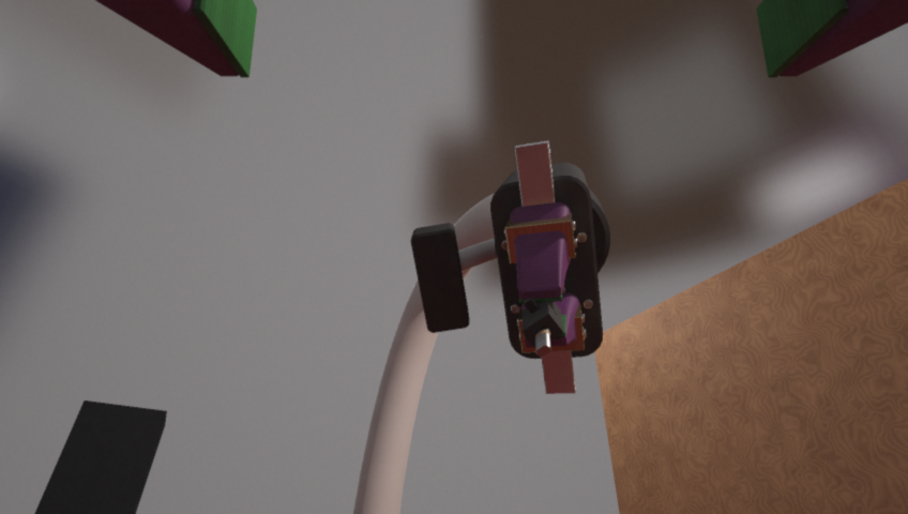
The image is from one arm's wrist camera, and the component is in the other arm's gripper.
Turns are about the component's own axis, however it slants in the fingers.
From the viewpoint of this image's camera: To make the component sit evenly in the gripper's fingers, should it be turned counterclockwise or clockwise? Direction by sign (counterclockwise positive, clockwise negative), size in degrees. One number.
-30

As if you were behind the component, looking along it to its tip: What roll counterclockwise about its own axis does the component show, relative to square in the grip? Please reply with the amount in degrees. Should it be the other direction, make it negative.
-30

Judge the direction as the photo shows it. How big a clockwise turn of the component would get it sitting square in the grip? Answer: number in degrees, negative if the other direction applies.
30
